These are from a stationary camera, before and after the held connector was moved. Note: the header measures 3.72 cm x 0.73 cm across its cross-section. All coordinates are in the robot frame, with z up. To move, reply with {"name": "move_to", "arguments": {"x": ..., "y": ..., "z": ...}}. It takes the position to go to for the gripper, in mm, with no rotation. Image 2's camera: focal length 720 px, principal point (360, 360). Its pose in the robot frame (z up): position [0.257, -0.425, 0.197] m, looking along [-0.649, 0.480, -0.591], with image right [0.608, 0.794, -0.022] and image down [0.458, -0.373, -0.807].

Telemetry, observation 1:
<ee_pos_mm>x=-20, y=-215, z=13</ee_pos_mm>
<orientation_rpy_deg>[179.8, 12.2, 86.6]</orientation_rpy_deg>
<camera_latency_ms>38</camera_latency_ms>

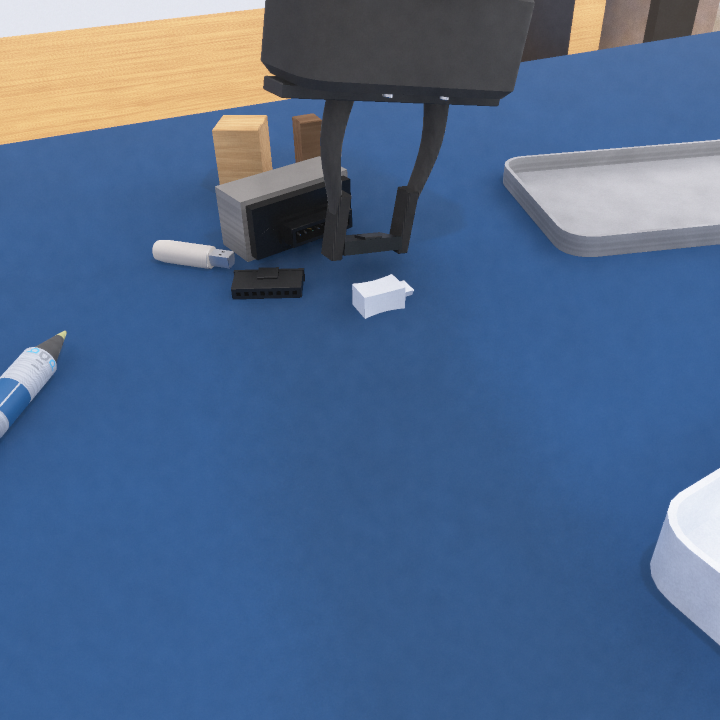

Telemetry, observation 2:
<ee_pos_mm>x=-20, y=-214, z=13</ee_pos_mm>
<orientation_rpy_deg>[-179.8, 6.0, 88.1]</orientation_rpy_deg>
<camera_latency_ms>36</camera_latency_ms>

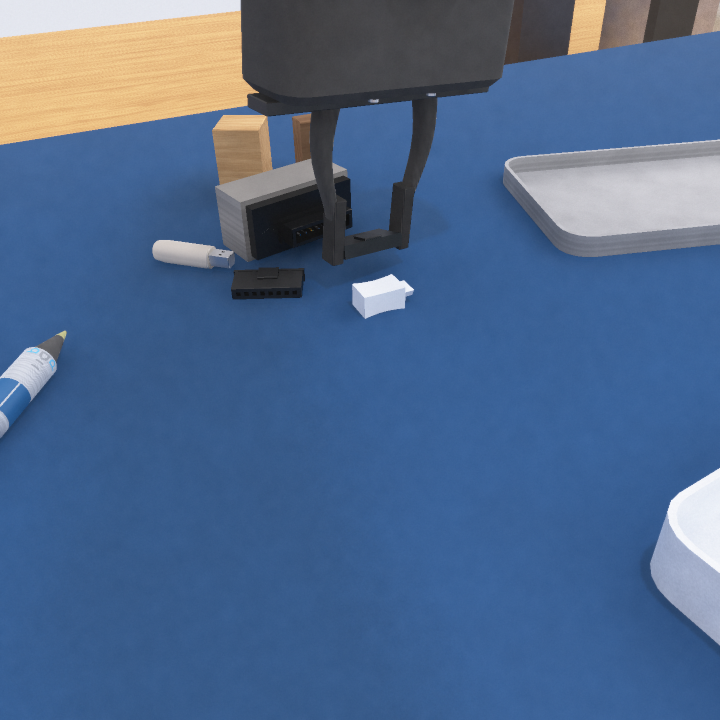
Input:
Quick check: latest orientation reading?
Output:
[-179.8, 6.0, 88.1]
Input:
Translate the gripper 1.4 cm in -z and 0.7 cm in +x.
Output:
{"name": "move_to", "arguments": {"x": -13, "y": -214, "z": -1}}
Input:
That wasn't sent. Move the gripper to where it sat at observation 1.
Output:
{"name": "move_to", "arguments": {"x": -20, "y": -215, "z": 13}}
